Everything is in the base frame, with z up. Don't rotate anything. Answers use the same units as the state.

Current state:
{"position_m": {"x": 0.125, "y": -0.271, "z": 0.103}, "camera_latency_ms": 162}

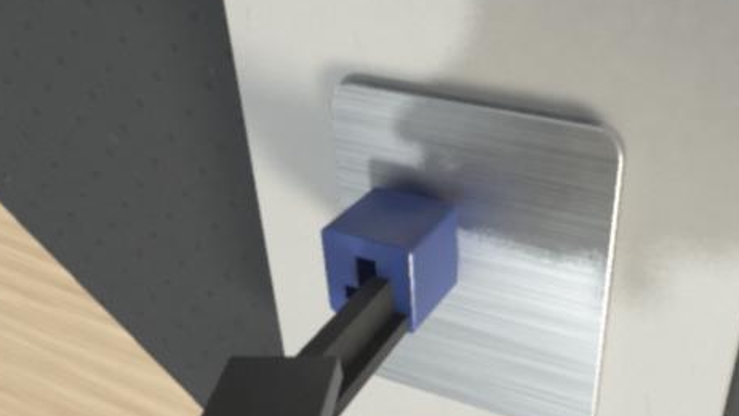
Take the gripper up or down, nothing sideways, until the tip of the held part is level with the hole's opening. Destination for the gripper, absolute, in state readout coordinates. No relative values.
{"x": 0.125, "y": -0.271, "z": 0.103}
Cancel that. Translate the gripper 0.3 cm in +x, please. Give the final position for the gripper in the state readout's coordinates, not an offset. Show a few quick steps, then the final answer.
Now at {"x": 0.125, "y": -0.271, "z": 0.103}
Move by {"x": 0.003, "y": 0.000, "z": 0.000}
x: 0.125 + 0.003 = 0.128
y: -0.271 + 0.000 = -0.271
z: 0.103 + 0.000 = 0.103
So: {"x": 0.128, "y": -0.271, "z": 0.103}
